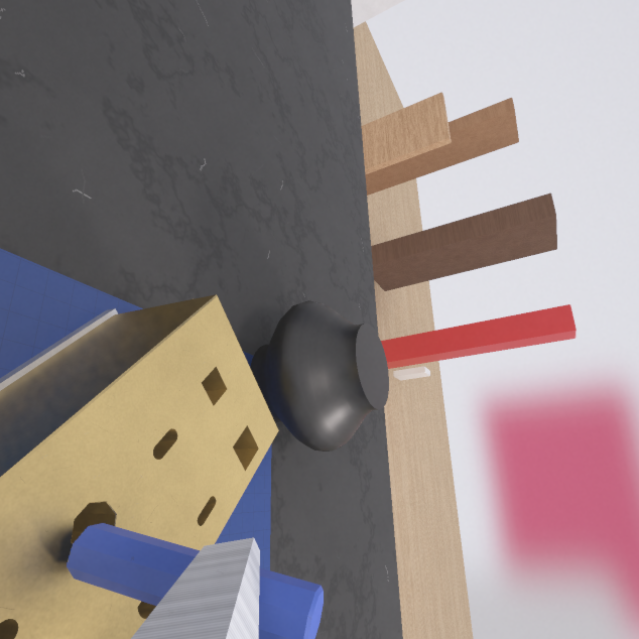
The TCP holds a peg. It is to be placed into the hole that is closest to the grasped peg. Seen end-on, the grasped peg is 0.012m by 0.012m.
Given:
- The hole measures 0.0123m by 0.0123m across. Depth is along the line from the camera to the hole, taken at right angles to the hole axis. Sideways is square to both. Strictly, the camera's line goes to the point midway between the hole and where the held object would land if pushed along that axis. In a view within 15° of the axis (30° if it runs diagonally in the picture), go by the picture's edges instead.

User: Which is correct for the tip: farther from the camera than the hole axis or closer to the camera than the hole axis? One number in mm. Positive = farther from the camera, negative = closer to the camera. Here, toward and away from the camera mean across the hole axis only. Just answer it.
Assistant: -3.5
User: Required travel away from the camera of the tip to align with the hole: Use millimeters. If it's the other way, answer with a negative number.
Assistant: +3.5
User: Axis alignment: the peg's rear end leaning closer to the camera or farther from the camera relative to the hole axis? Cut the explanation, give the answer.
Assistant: farther
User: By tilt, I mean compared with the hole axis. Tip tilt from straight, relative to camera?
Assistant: 14° toward the camera.
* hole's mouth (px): [95, 527]
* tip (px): [86, 549]
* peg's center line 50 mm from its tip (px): [274, 606]
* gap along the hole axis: 3.5 mm
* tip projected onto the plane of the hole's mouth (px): [76, 548]
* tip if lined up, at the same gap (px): [104, 527]
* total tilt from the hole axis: 17°
